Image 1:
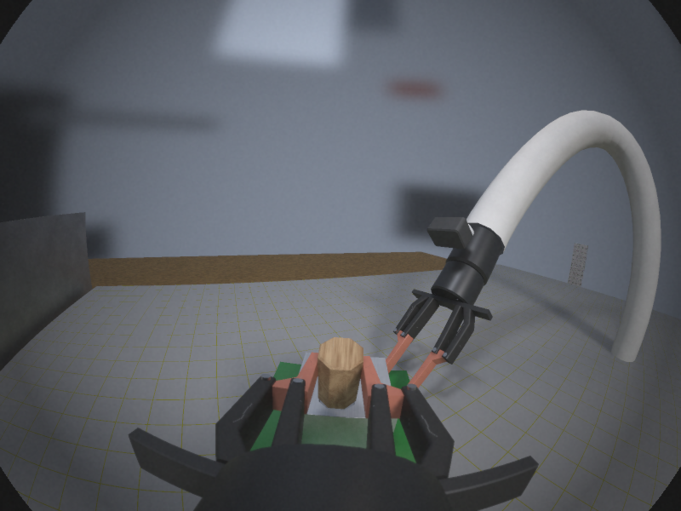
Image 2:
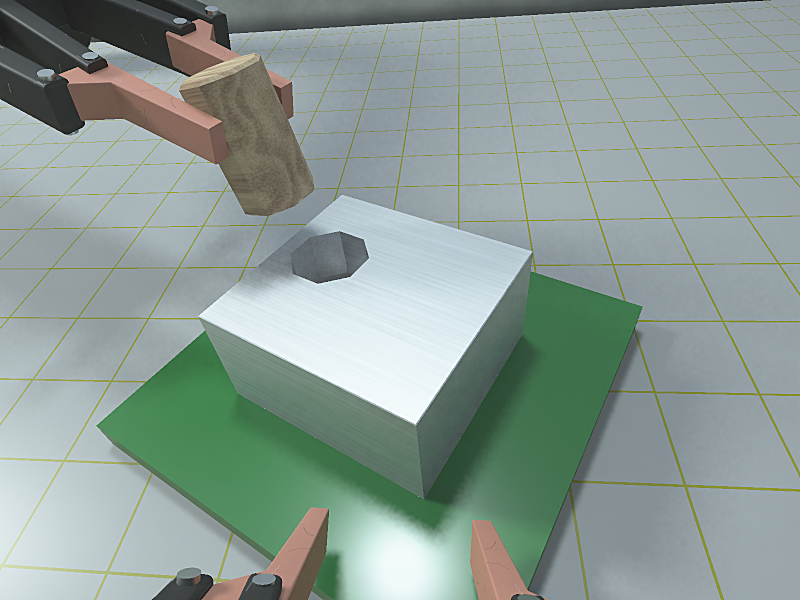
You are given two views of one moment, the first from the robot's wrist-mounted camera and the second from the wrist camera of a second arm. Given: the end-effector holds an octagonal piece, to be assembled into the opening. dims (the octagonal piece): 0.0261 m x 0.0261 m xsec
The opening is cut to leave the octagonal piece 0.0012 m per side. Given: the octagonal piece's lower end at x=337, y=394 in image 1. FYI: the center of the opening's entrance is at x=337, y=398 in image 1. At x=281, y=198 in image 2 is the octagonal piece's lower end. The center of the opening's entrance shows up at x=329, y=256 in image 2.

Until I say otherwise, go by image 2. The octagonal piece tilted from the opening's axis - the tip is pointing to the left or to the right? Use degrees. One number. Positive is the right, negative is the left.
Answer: 10
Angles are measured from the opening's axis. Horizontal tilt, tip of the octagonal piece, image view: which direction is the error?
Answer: Right
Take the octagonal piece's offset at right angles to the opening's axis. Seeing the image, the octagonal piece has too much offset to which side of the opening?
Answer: The left
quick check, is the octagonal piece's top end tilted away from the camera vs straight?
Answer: yes
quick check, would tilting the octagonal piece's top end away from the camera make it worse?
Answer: yes
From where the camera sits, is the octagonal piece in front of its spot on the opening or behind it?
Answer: behind
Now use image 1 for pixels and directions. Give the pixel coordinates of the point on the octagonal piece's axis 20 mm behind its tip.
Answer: x=338, y=377
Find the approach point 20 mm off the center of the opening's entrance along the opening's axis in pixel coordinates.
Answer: x=338, y=379
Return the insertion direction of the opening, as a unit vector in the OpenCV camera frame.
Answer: [-0.06, 0.98, 0.18]
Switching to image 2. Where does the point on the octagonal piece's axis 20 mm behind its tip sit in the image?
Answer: x=256, y=146
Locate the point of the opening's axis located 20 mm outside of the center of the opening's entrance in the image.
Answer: x=319, y=211
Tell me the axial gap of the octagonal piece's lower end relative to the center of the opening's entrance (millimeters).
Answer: 20
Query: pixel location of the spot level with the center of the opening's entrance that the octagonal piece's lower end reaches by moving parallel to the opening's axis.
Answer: x=293, y=242
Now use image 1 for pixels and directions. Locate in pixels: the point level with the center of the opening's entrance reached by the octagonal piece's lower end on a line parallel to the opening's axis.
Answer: x=335, y=413
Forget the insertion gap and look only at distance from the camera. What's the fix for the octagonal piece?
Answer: Move it away from the camera.
